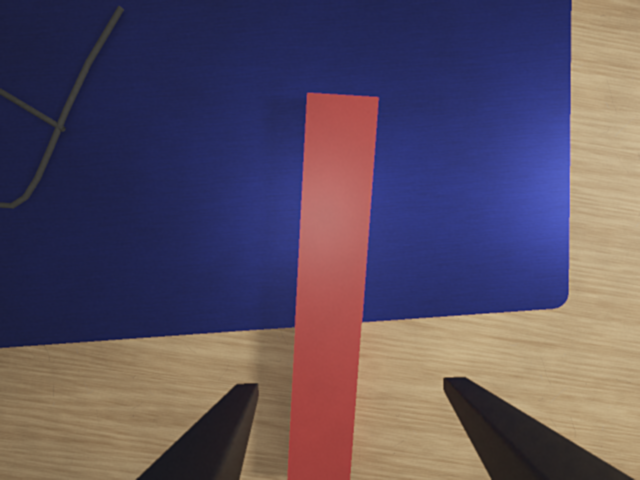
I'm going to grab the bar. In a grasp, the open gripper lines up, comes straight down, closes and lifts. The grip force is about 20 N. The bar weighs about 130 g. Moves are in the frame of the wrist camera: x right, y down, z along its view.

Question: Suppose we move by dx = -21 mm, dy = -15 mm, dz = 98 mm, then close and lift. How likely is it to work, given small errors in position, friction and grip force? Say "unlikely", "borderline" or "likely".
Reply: unlikely

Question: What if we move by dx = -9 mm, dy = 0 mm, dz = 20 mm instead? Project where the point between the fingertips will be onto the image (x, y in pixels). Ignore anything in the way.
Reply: (324, 366)

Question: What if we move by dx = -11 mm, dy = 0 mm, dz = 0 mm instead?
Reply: (320, 386)

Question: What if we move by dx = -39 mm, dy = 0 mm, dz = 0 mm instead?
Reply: (237, 386)

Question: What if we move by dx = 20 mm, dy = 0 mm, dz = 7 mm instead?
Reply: (404, 379)
